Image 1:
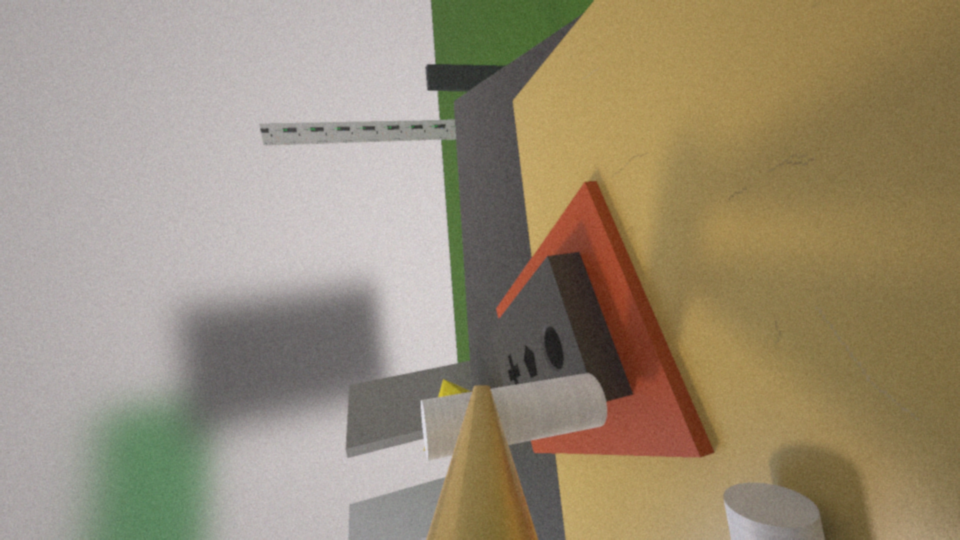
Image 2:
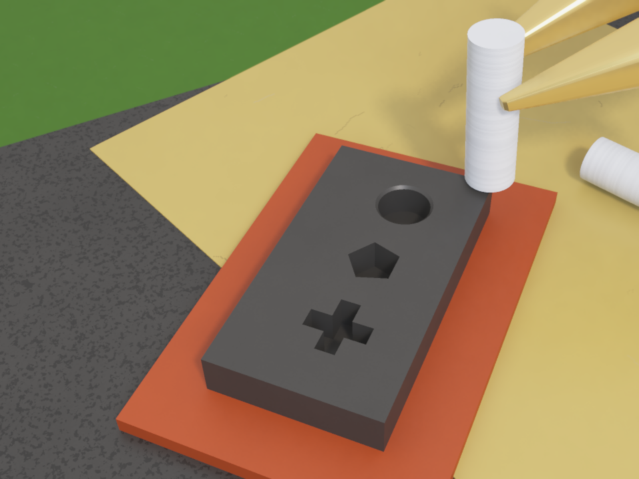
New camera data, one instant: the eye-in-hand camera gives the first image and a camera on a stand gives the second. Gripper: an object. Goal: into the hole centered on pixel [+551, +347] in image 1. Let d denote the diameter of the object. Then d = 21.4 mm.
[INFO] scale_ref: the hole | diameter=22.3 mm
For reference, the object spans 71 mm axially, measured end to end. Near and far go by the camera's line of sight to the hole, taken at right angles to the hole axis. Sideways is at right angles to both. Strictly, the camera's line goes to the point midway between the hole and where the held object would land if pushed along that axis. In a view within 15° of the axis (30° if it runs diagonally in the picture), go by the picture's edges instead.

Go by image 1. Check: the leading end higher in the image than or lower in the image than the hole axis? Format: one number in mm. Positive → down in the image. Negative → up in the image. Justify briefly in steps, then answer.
Leading end at [592, 399], hole at [551, 347]
Gap along the axis ≈ 2.2 mm
Pushed straight in, it lands at [596, 398]
Its miss has a component of 58.6 px down in the image
Scale that way ≈ 2.23 px/mm
Offset = 58.6 / 2.23 = 26.3 mm
Answer: 26.3

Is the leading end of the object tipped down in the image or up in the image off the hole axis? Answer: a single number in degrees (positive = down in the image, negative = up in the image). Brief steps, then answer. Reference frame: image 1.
Leading end at [592, 399]
50 mm back along its center line: [477, 420]
If it were straight, that would be at [479, 428]
The difference has a component of 8.3 px up in the image
At about 2.78 px/mm, that's 8.3 / 2.78 = 3.0 mm
Its back end leans asin(3.0 / 50) = 3° that way, so its leading end points down in the image
Answer: 3

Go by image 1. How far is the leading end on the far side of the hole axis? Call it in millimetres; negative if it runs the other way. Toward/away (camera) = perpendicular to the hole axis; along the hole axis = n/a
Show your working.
Image 1: leading end at [592, 399], hole at [551, 347]
Image 2: leading end at [489, 176], hole at [404, 204]
Let g be the gap along the axis, d the offset away from image 1's camera, and s the offset downward in image 1
s ≈ 26.3 mm
In image 1 it looks -11.4 mm out along the axis: 0.91 g + 0.41 d - 0.03 s = -11.4
In image 2 it looks 13.7 mm out along the axis: 0.74 g - 0.62 d - 0.27 s = 13.7
Solving: g = 2.2 mm, d = -30.9 mm
Answer: -30.9
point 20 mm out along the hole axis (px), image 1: [516, 355]
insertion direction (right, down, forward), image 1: [0.95, -0.13, 0.27]
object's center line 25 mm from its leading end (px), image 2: [491, 129]
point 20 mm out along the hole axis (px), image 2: [405, 168]
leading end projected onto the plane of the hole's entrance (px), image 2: [489, 179]
